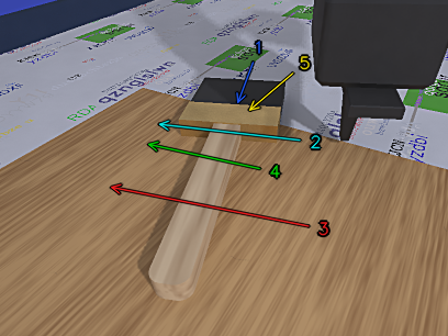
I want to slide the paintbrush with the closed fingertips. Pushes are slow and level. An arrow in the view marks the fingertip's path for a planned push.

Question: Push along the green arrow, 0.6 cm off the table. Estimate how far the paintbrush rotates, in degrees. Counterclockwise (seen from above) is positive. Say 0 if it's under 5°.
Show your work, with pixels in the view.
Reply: The push goes from [259, 168] to [148, 144].
In the view, it goes mostly left.
The center of mass is at [228, 130].
The push's line passes below the center of mass.
Pushing left, below the center of mass, turns it clockwise.
Answer: -38
